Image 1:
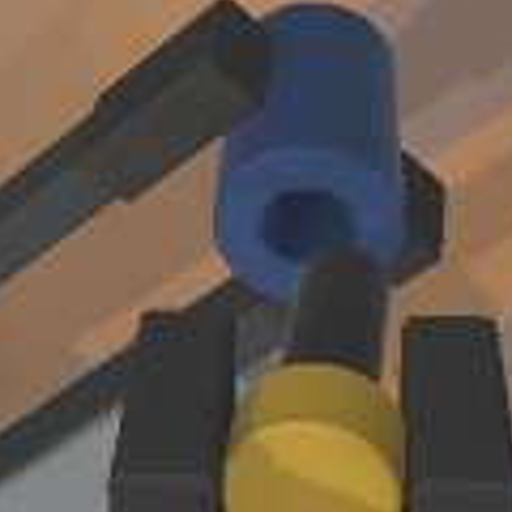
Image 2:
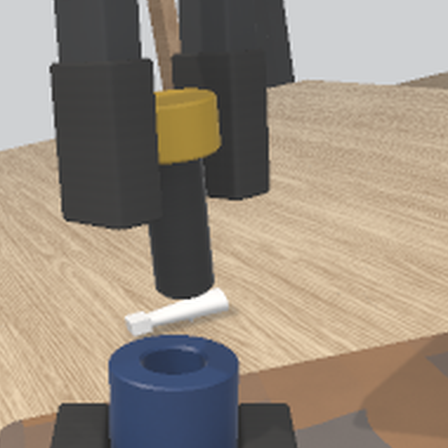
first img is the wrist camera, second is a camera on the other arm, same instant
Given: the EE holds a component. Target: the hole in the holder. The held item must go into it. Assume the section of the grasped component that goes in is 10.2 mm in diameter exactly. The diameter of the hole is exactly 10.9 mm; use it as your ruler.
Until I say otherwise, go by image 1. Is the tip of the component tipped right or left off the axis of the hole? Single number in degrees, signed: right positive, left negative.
6

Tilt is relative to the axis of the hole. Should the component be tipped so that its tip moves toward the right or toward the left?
Its tip should move toward the left.

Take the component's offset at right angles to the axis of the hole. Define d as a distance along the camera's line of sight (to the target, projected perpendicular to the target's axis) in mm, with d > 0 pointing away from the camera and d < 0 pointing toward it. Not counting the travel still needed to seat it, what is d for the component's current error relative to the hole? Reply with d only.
-1.5

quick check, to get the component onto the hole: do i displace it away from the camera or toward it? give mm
away from the camera, 1.5 mm

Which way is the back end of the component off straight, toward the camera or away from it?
Toward the camera, by 3°.

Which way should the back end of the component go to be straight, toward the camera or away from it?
Away from the camera, by 3°.

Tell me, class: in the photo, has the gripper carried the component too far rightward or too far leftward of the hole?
It has carried it too far rightward.

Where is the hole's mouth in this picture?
(308, 228)

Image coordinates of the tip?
(345, 279)

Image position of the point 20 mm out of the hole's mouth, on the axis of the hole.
(304, 345)

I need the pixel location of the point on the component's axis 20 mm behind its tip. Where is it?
(325, 400)

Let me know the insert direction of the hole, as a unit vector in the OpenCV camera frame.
[0.02, -0.48, 0.87]

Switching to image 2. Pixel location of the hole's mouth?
(173, 359)

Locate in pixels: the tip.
(185, 290)

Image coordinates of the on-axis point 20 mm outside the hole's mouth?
(173, 246)

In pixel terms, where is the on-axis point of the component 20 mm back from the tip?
(173, 178)

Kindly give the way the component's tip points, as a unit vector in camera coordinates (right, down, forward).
[0.11, 0.95, 0.29]

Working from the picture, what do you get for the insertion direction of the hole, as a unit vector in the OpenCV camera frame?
[0.00, 0.97, 0.26]

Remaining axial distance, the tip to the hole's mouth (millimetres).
10.9 mm

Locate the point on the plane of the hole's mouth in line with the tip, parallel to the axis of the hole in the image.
(185, 349)

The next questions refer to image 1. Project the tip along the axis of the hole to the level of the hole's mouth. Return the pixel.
(345, 218)
